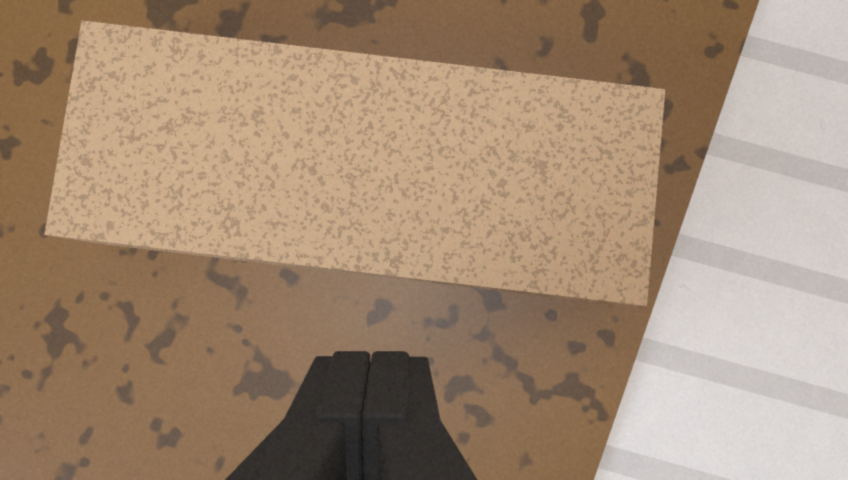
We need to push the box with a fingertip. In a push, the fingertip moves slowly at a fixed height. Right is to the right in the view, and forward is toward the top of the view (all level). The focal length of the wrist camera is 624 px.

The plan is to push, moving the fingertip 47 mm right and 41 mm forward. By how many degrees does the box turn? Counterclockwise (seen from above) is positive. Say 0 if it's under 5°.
21

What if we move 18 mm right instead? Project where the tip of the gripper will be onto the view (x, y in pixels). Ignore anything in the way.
(453, 393)
